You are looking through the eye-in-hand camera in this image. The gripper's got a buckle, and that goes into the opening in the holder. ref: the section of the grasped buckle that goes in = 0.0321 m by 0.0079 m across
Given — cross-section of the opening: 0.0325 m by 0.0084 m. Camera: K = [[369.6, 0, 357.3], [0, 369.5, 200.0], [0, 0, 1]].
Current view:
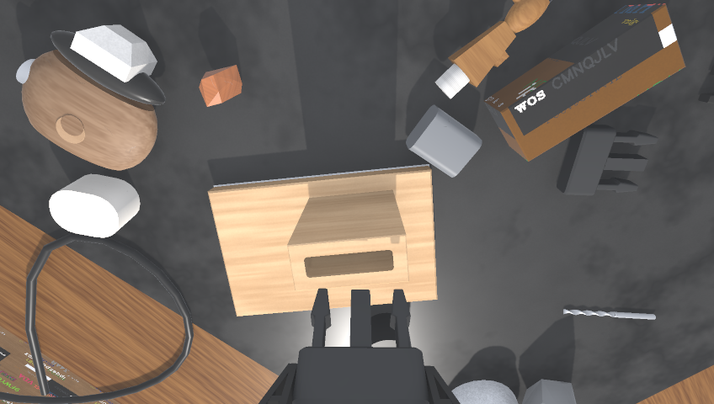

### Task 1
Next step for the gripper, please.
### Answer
Swing the buckle's back end 20° toward the viewer, pivoting on its leading end. Roll it 6° anticlockwise, as seen from its back end. Shift the buckle 5 mm to the left and 7 mm toward the viewer. Then push it straight in.
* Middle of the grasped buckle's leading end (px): (360, 296)
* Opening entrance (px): (349, 263)
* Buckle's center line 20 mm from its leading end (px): (360, 350)
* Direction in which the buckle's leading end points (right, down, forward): [0.00, -0.61, 0.79]
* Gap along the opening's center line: 10 mm
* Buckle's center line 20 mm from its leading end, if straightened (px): (360, 333)
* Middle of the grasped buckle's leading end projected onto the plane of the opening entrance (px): (360, 280)
